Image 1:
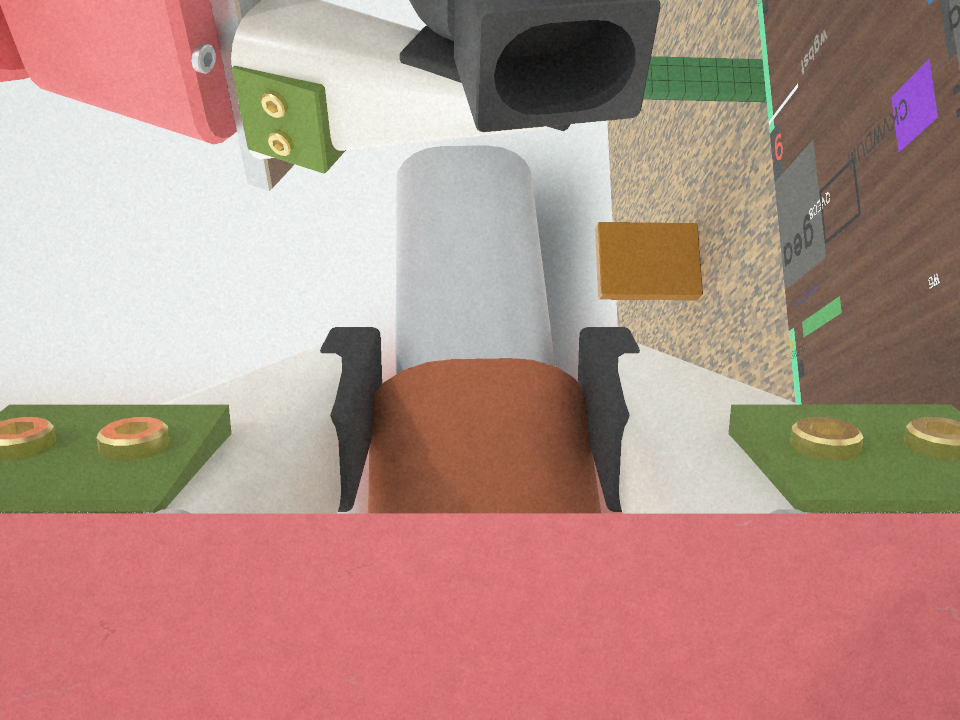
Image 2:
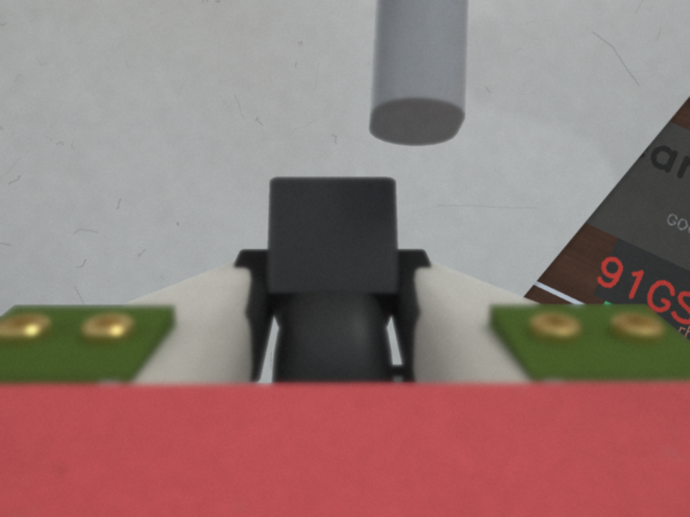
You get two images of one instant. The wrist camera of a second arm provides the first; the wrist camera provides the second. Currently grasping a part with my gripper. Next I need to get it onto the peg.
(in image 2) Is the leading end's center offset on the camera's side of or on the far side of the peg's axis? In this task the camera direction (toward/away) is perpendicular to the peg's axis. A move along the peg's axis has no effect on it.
Far side
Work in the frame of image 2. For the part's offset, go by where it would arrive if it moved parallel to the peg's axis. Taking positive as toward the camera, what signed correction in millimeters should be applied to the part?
+14 mm
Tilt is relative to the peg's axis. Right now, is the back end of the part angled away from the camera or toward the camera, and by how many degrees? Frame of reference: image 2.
Toward the camera, 7.8 degrees
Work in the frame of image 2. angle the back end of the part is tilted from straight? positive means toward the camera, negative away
+7.8°
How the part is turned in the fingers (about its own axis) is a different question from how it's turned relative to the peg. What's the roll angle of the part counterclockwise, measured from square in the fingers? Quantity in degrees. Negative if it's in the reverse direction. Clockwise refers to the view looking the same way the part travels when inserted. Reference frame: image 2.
0.0
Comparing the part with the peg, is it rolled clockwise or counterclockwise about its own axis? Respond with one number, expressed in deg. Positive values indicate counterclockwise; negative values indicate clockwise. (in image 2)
0.0
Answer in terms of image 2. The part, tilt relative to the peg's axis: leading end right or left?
Left
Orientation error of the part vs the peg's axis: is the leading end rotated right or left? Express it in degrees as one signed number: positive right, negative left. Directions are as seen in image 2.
-3.7
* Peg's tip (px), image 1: (464, 182)
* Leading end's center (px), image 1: (565, 69)
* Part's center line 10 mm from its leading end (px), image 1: (548, 31)
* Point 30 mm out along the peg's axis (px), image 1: (456, 55)
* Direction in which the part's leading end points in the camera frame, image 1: [0.19, 0.75, -0.63]
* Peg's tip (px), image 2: (415, 123)
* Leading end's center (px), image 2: (332, 207)
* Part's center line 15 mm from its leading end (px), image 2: (332, 293)
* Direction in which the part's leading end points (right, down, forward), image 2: [-0.01, -0.95, 0.30]
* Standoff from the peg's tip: 10 mm
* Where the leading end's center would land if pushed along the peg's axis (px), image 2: (336, 150)
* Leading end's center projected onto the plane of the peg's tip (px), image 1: (573, 115)
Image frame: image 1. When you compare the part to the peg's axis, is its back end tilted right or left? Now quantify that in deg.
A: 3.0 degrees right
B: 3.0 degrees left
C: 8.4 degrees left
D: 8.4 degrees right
C
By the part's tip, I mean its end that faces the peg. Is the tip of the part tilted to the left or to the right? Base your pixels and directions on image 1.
The tip is tilted to the right.
